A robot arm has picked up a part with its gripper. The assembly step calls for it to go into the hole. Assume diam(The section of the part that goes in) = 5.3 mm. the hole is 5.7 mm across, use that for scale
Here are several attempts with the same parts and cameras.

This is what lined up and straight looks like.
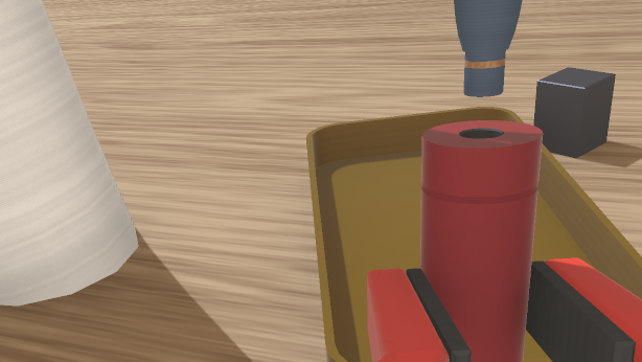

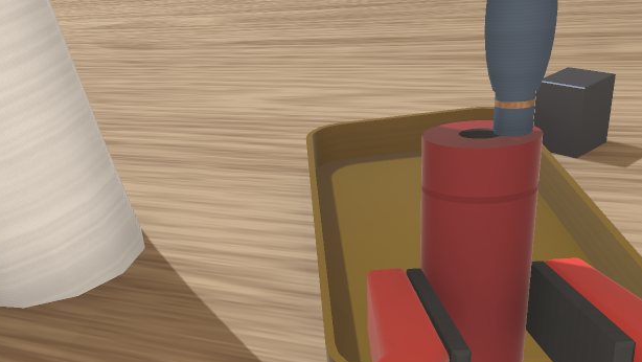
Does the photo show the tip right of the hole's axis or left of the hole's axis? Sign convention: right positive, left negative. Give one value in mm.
4

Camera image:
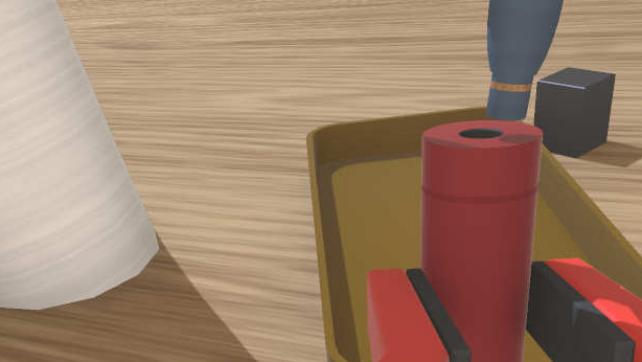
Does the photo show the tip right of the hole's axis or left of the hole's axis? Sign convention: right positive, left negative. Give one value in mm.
3

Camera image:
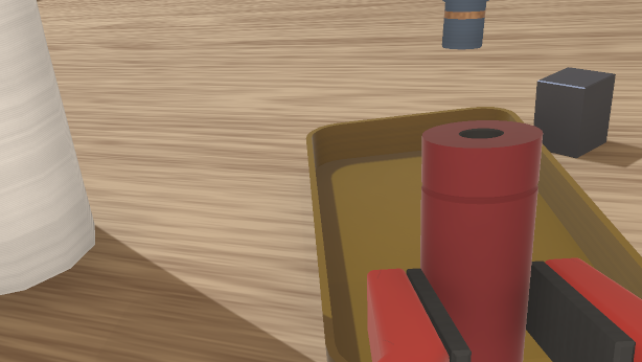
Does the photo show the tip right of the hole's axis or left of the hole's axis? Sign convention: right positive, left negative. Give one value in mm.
-3

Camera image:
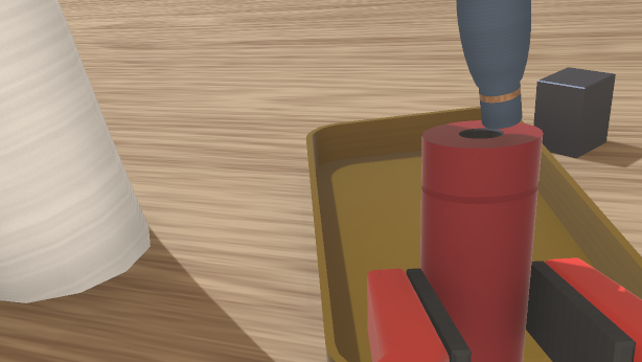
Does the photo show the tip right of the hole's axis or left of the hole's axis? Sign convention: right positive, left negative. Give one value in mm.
3

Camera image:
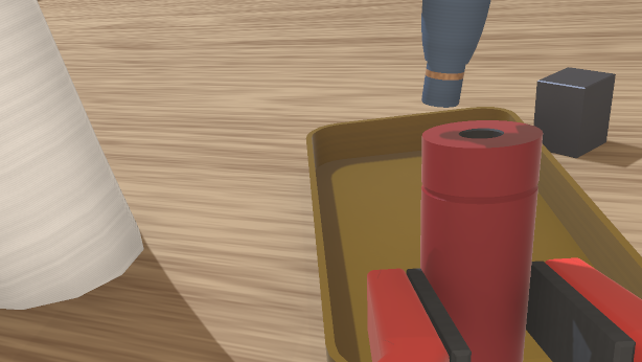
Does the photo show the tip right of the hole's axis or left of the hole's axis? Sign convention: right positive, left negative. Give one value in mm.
-6

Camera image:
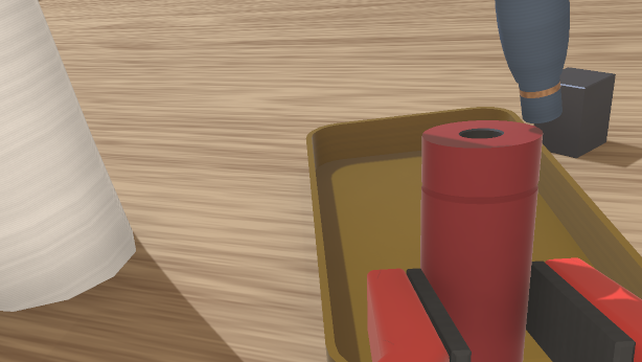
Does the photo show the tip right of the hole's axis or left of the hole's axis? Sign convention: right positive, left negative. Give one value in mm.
8

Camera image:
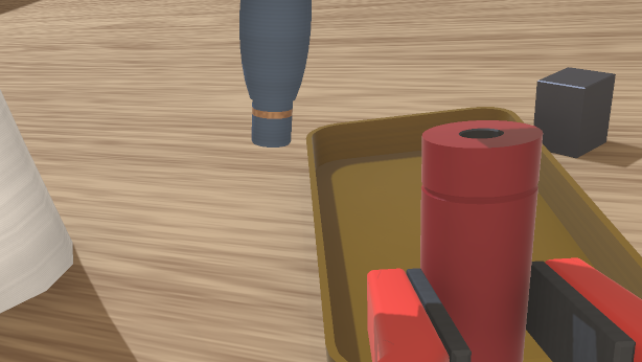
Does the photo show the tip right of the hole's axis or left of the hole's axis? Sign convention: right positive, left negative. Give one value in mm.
-29
